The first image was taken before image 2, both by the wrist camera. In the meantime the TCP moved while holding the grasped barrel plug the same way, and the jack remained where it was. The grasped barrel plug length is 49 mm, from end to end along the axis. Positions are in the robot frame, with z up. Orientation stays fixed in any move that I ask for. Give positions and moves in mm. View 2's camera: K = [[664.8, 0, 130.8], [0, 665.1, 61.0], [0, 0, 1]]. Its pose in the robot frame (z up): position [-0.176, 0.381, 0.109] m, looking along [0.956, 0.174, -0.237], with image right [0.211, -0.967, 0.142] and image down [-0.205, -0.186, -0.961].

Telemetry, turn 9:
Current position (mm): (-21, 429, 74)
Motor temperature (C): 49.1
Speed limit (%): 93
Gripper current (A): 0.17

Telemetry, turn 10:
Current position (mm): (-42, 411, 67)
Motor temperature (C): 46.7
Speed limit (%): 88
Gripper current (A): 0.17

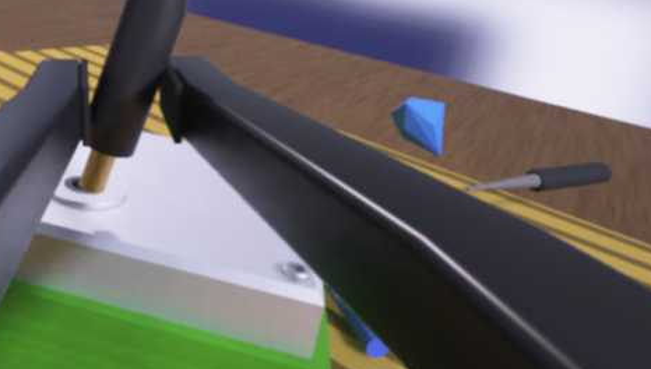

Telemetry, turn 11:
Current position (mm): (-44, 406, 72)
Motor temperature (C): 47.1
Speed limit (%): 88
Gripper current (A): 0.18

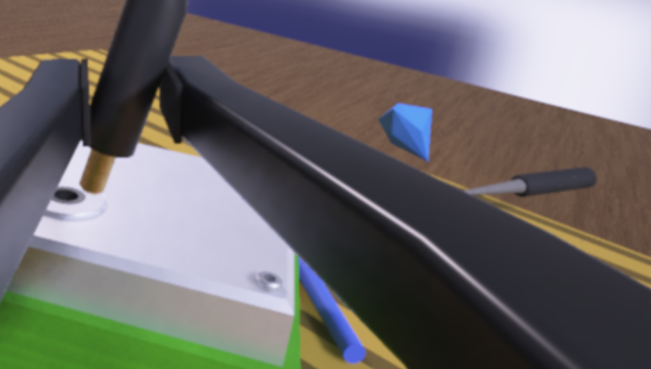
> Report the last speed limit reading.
88%

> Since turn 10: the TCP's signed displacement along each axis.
(-2, -5, 5)
